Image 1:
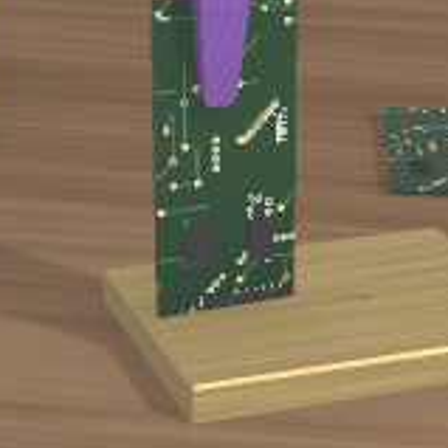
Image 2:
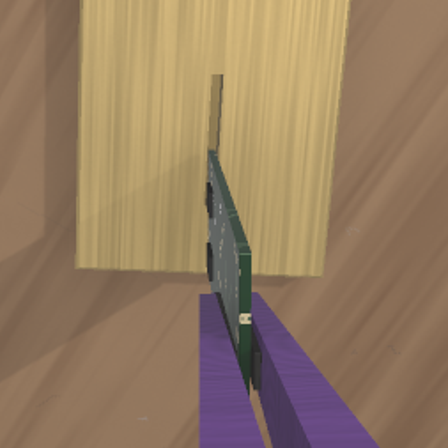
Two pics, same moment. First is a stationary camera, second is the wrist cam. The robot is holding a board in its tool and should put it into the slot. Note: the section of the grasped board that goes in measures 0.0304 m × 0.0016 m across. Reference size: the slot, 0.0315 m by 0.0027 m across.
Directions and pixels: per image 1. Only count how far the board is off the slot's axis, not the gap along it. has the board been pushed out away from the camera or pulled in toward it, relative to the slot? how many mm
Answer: pulled in toward the camera, 6.1 mm
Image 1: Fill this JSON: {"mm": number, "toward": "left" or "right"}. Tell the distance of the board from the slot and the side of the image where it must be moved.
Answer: {"mm": 15.5, "toward": "right"}
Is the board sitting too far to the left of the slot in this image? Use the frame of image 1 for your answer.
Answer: Yes
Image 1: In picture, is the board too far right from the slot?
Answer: No
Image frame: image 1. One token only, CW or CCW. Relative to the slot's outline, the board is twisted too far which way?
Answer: CCW
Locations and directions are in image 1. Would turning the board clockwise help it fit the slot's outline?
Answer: Yes.
